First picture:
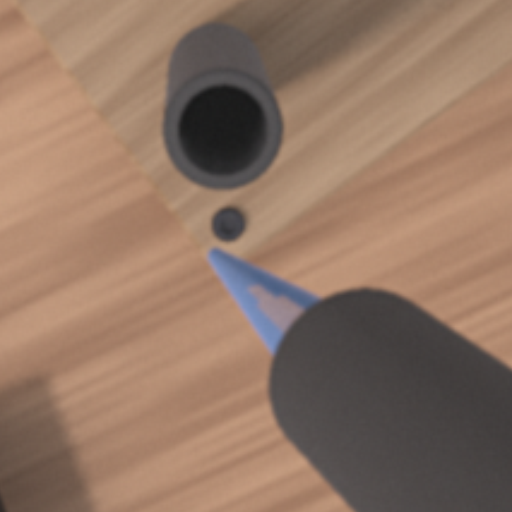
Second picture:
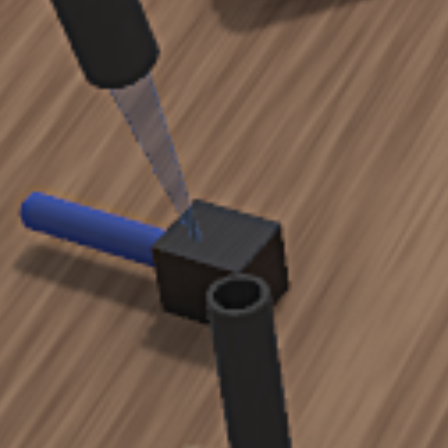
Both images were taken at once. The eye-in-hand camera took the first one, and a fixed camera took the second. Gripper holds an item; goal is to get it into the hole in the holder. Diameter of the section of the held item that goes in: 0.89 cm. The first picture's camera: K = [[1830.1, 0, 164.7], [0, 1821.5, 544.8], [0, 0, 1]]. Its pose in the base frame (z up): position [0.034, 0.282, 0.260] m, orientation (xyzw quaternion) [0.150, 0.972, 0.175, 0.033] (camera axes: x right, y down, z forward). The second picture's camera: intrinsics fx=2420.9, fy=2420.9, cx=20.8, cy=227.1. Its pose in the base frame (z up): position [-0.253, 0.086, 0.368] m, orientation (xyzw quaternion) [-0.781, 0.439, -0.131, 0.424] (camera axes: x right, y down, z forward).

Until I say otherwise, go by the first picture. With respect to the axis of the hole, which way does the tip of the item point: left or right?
left

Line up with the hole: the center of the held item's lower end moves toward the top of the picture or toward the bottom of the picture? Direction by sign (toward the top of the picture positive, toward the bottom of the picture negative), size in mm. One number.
+12

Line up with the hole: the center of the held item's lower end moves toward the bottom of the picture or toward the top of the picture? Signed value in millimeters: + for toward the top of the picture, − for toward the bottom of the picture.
+12

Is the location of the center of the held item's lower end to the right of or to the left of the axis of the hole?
left

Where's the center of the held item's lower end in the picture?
[215, 256]

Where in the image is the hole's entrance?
[222, 130]

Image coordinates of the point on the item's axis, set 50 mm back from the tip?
[358, 379]

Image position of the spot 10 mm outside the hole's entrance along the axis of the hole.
[224, 144]

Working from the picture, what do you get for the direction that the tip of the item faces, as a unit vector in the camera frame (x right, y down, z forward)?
[-0.20, -0.34, 0.92]

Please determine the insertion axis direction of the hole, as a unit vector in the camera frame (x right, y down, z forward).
[0.01, -0.35, 0.94]

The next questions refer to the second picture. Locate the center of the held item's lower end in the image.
[197, 239]

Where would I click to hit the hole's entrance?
[237, 293]

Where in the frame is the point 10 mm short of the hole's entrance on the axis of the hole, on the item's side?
[231, 254]

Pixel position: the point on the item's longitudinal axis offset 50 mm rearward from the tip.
[121, 60]

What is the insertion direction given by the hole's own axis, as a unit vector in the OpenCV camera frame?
[0.17, 0.78, 0.61]

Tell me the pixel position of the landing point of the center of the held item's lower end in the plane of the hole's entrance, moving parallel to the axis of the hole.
[201, 266]

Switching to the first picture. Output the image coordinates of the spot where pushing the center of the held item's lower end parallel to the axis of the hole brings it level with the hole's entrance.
[214, 243]

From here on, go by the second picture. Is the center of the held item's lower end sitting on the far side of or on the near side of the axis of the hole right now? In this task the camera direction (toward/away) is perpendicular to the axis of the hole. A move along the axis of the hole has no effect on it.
far side

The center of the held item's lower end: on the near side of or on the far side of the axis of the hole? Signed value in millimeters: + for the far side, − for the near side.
+10
